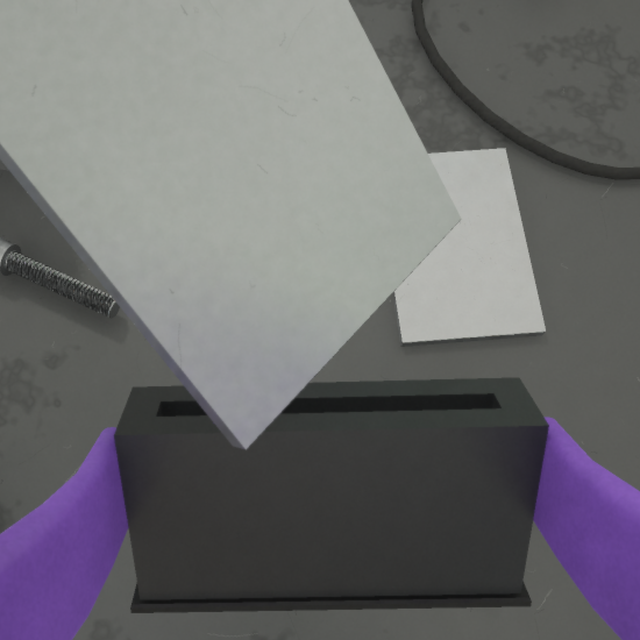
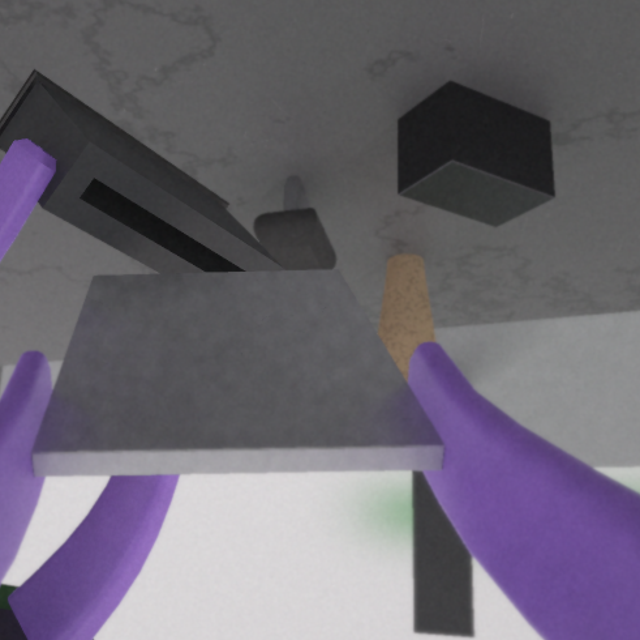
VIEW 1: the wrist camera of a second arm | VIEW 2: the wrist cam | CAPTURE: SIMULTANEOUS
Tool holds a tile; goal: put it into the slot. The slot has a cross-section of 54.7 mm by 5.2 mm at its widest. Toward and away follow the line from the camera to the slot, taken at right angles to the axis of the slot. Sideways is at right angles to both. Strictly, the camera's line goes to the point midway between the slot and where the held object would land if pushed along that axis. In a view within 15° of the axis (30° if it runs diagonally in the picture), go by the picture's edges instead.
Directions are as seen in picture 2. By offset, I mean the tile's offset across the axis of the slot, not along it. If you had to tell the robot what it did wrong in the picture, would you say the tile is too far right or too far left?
I'd say it's too far right.
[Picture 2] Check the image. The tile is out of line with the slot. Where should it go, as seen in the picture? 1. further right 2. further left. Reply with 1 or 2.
2
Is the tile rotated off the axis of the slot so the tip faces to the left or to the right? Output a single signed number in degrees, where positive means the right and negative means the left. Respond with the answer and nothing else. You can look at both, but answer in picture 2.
9
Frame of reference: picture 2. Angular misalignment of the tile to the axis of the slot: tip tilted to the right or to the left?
right
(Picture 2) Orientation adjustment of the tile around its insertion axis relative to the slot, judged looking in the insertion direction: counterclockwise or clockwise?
clockwise
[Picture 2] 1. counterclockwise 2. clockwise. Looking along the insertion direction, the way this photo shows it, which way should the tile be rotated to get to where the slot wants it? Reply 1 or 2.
2
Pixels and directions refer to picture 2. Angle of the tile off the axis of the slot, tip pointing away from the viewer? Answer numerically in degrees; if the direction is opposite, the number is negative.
30
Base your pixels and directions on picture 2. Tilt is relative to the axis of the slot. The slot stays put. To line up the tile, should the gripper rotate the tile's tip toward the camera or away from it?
Rotate the tip 30° toward the camera.
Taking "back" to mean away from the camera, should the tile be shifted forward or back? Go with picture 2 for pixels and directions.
forward
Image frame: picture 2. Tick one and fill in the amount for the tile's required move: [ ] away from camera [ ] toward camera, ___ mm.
Toward camera, 4.1 mm
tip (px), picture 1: [354, 326]
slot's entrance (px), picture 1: [327, 404]
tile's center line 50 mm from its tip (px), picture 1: [153, 12]
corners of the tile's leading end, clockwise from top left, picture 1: [445, 222], [461, 219], [246, 450], [233, 447]
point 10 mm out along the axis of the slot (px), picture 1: [327, 347]
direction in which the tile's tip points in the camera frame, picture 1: [0.54, 0.71, 0.44]
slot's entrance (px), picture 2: [176, 241]
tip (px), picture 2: [215, 280]
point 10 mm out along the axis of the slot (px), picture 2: [195, 264]
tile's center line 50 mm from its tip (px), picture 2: [225, 369]
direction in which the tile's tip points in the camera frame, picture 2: [0.02, -0.38, 0.93]
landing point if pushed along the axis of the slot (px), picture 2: [188, 249]
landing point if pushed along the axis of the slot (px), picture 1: [353, 404]
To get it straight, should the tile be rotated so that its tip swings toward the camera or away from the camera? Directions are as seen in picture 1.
Toward the camera
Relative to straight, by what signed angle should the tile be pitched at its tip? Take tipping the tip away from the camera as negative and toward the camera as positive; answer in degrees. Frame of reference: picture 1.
+5°
